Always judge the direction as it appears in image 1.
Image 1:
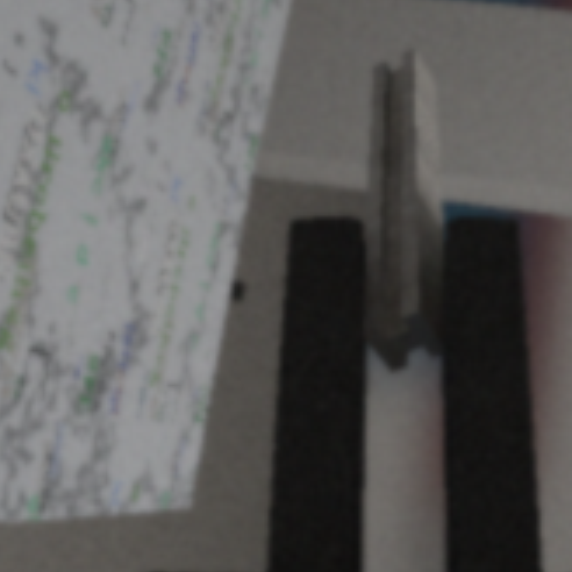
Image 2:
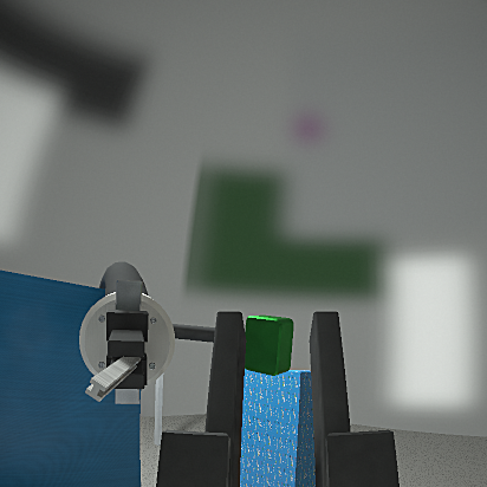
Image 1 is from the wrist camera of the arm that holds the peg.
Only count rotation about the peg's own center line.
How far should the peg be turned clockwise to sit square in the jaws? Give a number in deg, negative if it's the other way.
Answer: 28
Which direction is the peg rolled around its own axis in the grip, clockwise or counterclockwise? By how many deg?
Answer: Counterclockwise, 28°
